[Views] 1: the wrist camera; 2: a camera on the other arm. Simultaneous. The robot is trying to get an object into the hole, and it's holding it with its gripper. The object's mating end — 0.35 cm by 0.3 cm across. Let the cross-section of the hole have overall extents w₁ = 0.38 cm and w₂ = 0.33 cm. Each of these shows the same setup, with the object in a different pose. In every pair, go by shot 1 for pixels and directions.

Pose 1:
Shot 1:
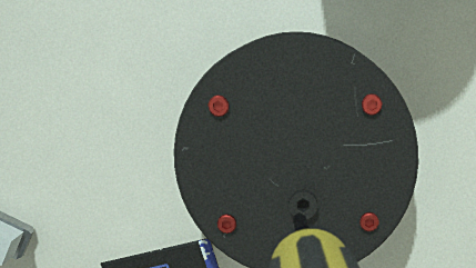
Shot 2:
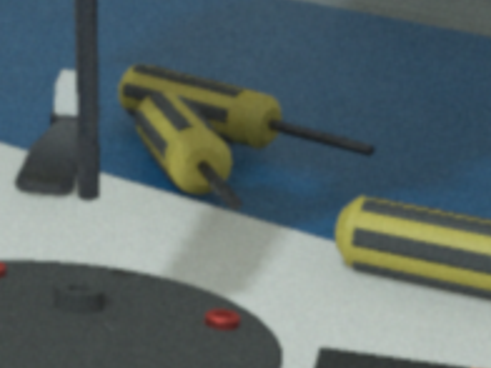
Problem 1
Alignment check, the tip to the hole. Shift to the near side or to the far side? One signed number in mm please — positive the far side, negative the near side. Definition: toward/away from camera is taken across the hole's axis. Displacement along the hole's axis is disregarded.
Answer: +0.8
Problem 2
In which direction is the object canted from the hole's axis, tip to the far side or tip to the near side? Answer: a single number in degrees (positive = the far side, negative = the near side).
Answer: +3
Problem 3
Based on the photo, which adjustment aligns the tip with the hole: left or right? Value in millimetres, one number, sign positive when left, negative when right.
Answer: -0.9
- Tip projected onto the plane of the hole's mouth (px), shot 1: (300, 203)
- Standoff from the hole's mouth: 14.3 mm

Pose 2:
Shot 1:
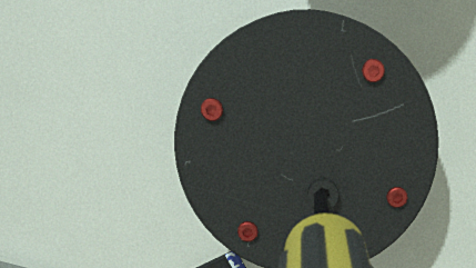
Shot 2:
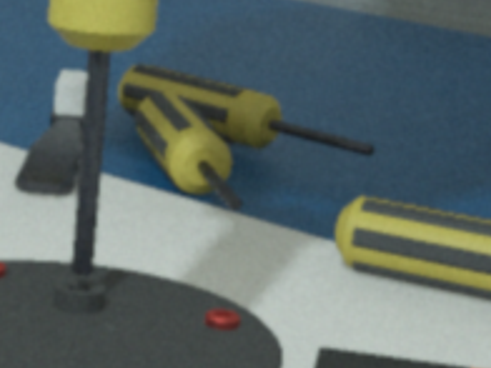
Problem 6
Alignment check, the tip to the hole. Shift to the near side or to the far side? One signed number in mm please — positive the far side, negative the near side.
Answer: +0.8
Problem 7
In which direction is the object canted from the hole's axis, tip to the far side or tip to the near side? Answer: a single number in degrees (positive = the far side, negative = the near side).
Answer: 0
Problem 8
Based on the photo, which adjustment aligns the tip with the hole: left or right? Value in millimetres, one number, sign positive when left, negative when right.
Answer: -0.7
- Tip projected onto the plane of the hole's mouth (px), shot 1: (319, 192)
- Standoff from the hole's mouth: 2.5 mm
